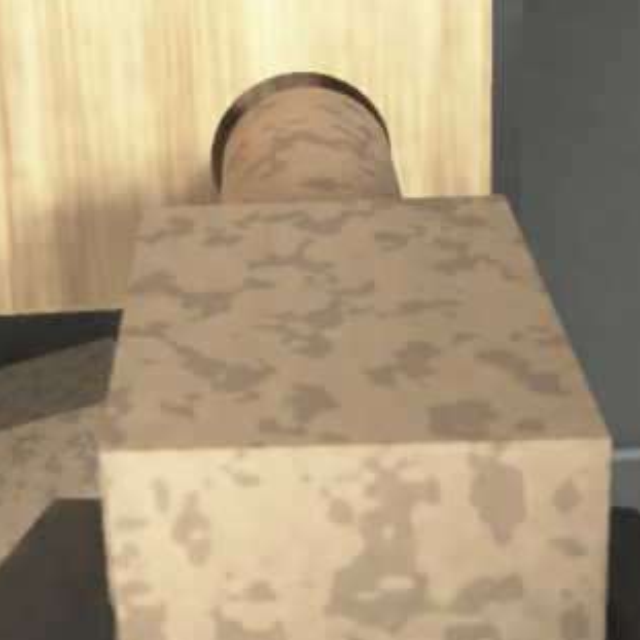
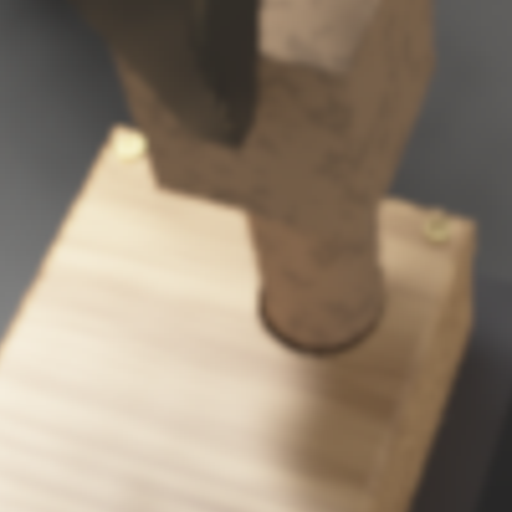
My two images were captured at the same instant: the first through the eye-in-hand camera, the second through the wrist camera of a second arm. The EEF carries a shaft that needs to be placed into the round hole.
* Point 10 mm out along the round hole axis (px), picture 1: (306, 184)
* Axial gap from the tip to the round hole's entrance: 2.1 mm
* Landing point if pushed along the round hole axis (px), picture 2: (324, 297)
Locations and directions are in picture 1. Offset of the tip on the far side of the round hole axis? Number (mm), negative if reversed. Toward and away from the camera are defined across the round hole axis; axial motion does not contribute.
+0.7
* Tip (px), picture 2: (324, 291)
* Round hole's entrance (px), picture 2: (320, 299)
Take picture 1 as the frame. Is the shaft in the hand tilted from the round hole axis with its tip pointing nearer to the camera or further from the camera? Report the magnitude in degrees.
0.6 degrees further
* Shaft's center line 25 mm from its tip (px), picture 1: (314, 241)
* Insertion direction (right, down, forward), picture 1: [0.01, -0.31, 0.95]
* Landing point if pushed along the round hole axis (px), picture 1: (305, 161)
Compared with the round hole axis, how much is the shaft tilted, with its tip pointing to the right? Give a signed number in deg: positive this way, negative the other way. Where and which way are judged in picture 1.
+2.1
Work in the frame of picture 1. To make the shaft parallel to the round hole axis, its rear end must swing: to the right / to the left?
Right
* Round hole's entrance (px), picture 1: (301, 157)
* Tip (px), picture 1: (306, 167)
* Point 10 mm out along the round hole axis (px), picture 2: (317, 271)
